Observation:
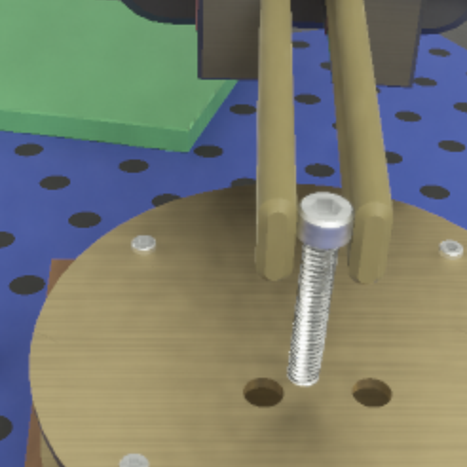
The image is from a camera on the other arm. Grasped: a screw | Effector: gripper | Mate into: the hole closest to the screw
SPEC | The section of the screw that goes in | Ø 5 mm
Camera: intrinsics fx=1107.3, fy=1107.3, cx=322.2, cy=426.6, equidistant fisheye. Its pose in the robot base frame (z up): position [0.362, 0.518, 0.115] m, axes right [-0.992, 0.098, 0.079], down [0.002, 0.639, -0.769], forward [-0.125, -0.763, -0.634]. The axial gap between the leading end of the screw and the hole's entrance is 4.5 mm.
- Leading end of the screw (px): (303,375)
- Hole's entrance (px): (263,392)
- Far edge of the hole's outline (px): (265,377)
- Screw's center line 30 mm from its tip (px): (325,215)
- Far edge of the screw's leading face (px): (303,365)
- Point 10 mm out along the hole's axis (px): (267,345)
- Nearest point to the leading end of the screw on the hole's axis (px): (265,372)
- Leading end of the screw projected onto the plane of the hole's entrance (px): (300,396)
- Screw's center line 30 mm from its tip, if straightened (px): (321,218)

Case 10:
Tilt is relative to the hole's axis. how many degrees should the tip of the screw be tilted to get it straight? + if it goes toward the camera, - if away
-2°

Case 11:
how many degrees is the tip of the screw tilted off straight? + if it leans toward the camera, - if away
+2°

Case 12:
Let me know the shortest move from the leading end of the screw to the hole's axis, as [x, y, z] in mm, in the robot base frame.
[5.7, -0.7, 0.1]

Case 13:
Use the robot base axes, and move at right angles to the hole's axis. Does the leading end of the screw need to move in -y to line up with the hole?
Yes

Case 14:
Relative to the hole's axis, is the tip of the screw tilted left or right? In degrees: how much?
Left, 1°

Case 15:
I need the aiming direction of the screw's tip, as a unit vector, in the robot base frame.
[0.02, -0.12, -0.99]

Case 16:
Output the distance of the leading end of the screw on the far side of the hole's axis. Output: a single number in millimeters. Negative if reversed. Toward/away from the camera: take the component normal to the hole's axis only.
0.0
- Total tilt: 2°
